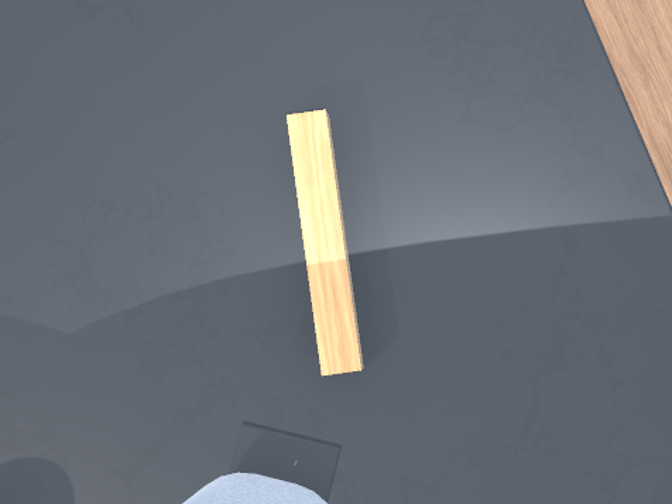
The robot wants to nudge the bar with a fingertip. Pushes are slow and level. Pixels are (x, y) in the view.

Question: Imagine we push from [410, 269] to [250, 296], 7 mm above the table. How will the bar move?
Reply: It slides, and turns clockwise by about 45° (seen from above).
